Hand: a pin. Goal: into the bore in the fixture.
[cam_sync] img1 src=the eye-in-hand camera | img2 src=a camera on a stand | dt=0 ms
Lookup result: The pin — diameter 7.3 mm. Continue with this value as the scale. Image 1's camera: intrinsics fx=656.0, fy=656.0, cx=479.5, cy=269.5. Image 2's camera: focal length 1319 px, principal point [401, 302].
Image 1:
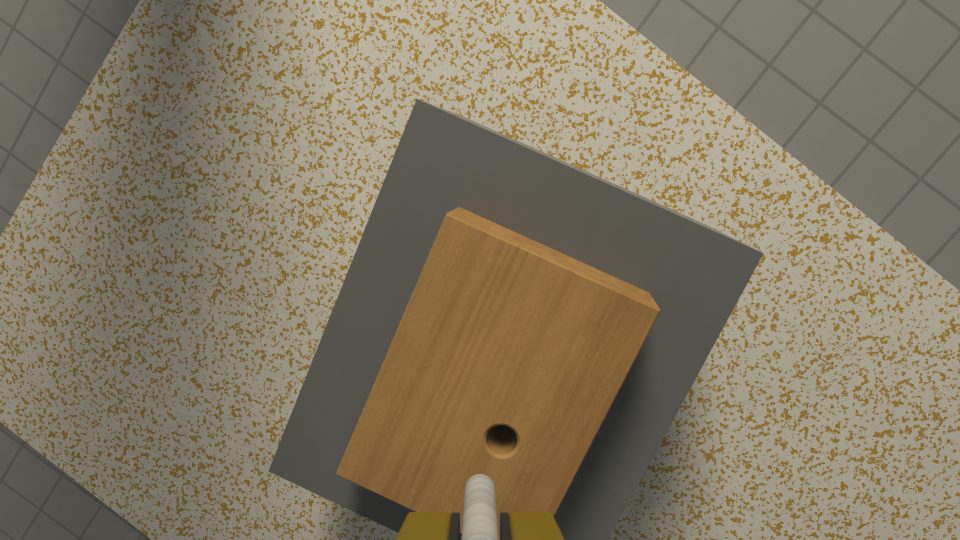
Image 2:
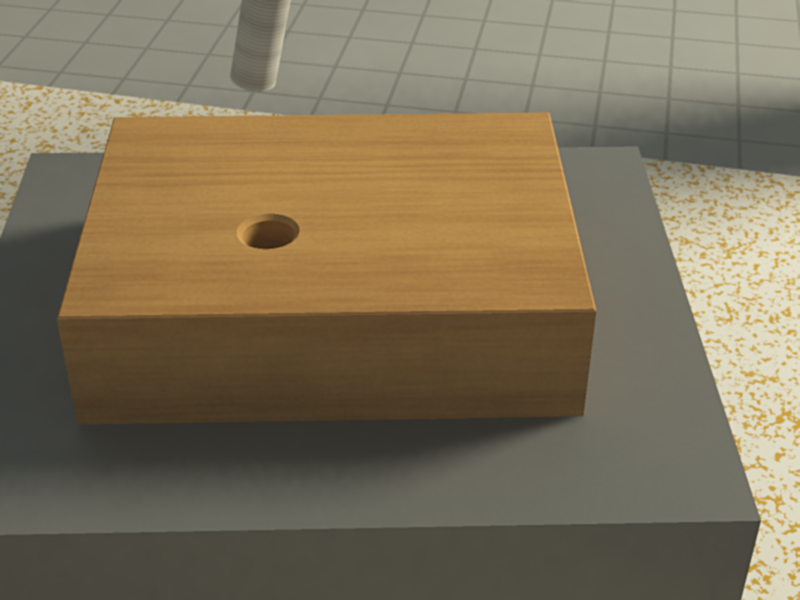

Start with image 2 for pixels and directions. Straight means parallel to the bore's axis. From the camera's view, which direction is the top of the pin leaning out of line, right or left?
Right
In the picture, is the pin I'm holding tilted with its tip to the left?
Yes
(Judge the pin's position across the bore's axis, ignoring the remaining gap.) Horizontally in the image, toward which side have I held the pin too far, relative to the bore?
The left.
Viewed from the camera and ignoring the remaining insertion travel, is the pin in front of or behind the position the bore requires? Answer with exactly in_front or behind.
behind
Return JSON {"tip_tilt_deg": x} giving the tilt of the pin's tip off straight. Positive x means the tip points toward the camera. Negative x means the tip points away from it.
{"tip_tilt_deg": -3}
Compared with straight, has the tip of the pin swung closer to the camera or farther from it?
farther
